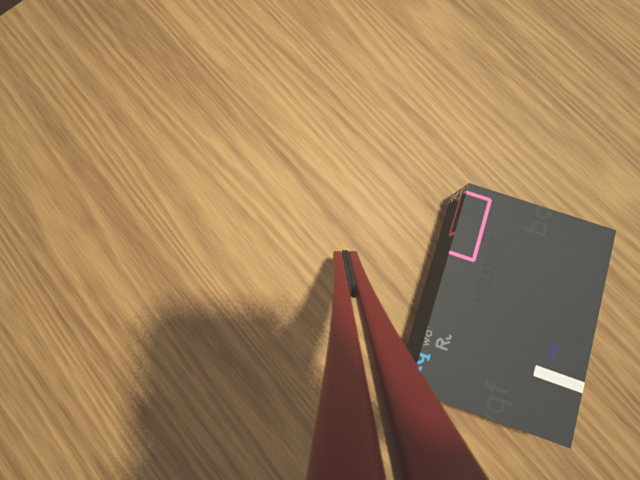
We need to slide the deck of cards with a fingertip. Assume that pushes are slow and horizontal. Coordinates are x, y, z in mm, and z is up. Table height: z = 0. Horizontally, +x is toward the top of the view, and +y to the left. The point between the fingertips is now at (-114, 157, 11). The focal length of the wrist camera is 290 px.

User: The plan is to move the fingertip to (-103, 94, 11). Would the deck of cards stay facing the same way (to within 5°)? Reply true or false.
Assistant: false

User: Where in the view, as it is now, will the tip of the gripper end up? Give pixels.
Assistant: (480, 233)

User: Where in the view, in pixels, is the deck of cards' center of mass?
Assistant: (503, 305)

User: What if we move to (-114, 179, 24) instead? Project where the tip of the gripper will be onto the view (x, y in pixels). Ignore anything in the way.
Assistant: (294, 253)
